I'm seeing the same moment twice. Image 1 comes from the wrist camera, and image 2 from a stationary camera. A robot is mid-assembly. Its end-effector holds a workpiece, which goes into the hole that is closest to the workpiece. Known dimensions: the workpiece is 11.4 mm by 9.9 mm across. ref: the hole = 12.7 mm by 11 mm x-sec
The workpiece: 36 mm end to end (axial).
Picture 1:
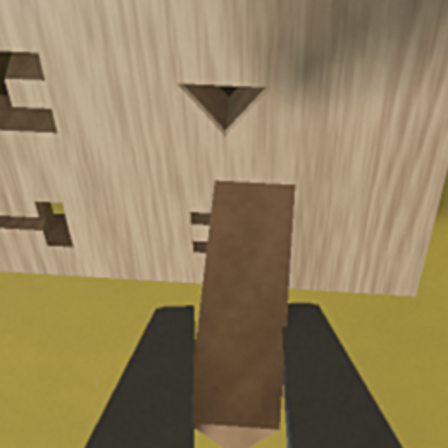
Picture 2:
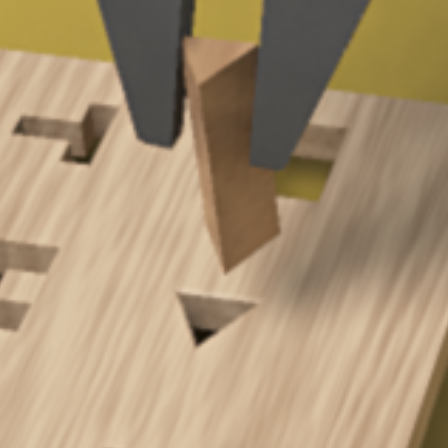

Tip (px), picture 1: [255, 195]
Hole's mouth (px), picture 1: [224, 103]
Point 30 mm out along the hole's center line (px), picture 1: [206, 272]
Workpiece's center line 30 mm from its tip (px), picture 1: [237, 390]
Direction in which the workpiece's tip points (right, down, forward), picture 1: [0.10, -0.82, 0.57]
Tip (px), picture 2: [236, 244]
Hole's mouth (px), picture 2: [211, 312]
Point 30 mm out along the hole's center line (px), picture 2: [193, 160]
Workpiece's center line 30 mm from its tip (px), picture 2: [216, 88]
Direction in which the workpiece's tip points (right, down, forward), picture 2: [0.00, 0.77, 0.64]
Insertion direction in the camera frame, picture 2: [-0.01, 0.78, 0.63]
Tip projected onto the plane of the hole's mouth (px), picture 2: [245, 323]
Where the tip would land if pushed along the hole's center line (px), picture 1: [261, 110]

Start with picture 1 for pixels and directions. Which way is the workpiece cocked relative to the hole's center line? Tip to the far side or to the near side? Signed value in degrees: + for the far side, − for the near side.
-1.4

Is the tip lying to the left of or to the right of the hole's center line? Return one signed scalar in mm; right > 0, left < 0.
5.8

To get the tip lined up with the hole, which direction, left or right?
Left

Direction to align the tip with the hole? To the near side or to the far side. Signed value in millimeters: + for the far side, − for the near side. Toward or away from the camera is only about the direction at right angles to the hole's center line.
-1.0
